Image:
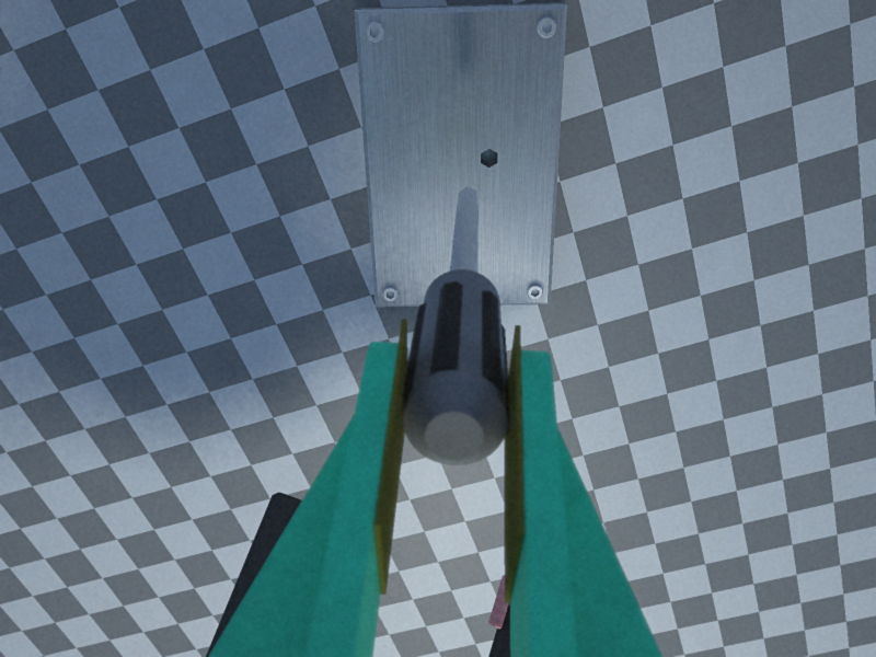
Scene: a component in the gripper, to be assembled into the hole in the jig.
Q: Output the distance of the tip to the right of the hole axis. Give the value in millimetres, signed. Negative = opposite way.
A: -6.8

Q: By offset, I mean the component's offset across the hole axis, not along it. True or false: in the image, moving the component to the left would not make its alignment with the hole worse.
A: False

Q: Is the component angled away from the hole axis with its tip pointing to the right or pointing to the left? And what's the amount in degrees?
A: 2° right

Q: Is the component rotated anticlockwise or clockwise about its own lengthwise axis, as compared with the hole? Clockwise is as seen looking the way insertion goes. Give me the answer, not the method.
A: anticlockwise

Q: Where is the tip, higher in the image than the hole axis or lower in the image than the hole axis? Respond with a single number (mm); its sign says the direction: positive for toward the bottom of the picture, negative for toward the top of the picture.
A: 3.3

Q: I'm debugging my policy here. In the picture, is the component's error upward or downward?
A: Downward

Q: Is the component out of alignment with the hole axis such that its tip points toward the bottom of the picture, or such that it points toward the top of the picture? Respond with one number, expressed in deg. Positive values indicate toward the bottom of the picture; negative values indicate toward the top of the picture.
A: 1

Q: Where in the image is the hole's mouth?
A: (489, 158)

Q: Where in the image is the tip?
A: (468, 196)

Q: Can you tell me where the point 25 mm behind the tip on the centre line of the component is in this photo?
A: (466, 225)

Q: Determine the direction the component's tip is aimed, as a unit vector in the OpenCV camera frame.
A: [0.06, -0.45, 0.89]

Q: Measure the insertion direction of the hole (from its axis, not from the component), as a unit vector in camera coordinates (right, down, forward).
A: [0.02, -0.46, 0.89]

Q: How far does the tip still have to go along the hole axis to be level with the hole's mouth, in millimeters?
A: Hard to tell when looking along the axis: probably 25 to 47 mm. A look from the side would help.

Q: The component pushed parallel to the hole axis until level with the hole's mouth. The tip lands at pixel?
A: (466, 169)

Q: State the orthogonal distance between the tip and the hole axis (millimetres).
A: 7.6
